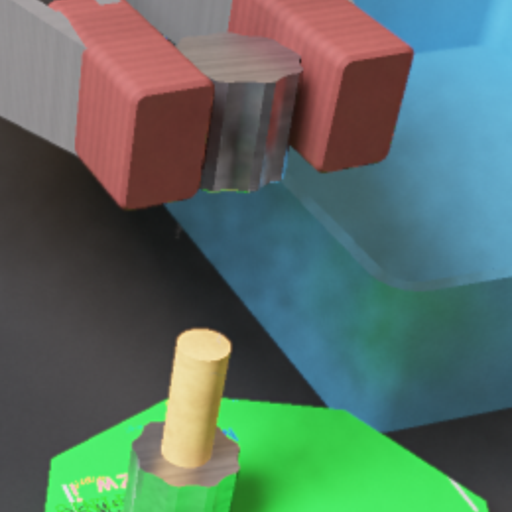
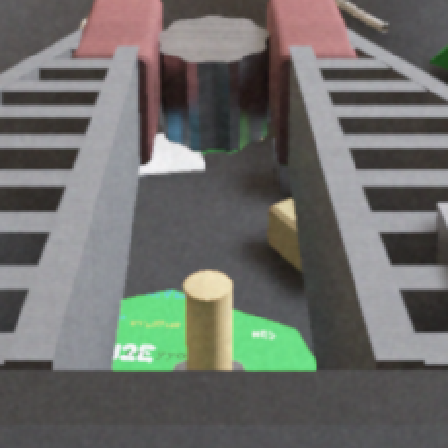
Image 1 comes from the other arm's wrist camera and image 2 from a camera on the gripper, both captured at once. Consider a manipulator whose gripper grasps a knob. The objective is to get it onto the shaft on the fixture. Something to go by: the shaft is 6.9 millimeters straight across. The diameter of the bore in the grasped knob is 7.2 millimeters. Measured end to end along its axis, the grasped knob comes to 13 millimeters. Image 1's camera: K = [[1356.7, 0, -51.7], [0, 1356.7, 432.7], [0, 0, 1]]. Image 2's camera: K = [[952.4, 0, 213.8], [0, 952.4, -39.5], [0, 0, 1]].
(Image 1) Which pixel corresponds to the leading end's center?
(220, 165)
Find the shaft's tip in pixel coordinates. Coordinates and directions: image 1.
(204, 344)
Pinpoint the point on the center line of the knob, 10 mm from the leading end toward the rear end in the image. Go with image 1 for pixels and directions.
(231, 84)
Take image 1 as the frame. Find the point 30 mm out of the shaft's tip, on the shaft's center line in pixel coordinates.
(238, 137)
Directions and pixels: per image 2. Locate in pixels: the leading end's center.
(215, 125)
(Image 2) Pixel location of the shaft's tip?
(207, 284)
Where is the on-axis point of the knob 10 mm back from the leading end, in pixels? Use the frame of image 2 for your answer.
(213, 60)
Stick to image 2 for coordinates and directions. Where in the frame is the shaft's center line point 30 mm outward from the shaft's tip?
(205, 97)
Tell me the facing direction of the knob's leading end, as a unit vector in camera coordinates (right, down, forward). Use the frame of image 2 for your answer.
[0.03, 0.94, 0.34]
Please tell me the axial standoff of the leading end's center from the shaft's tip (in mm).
26.1
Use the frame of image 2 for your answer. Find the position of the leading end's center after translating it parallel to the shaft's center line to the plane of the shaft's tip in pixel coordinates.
(216, 288)
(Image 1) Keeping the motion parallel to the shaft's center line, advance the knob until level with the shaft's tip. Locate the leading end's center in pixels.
(192, 342)
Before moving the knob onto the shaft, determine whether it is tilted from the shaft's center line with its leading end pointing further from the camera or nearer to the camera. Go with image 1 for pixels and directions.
nearer
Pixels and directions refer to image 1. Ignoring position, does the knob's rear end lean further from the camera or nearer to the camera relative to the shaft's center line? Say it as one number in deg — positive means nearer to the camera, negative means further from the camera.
-3
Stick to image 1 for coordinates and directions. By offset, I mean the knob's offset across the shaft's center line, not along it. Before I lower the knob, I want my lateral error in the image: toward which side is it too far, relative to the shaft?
The left.
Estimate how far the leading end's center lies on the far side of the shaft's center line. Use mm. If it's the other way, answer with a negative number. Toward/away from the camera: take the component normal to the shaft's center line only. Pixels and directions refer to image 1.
0.1
